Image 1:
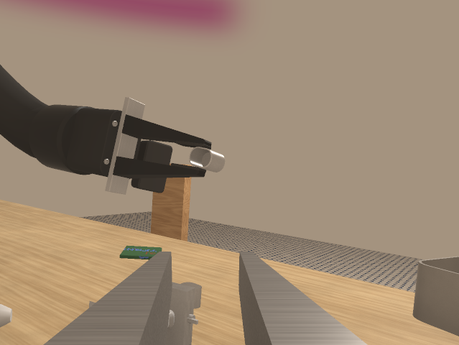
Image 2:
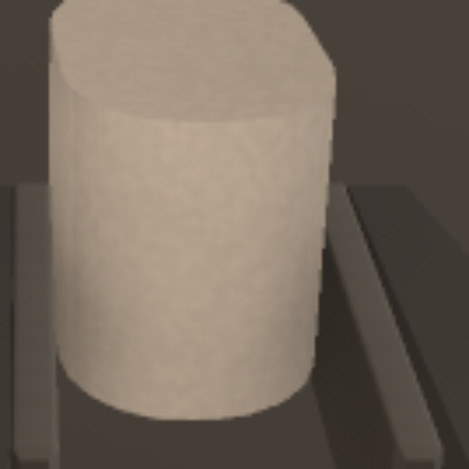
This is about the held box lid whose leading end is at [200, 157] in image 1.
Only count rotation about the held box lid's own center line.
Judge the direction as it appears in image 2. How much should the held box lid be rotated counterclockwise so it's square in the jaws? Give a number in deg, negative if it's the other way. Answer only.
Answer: -4
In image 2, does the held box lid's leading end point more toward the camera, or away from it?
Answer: away
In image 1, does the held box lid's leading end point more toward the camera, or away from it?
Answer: toward
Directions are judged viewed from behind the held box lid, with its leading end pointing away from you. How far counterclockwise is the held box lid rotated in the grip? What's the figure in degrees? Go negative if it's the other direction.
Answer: 4
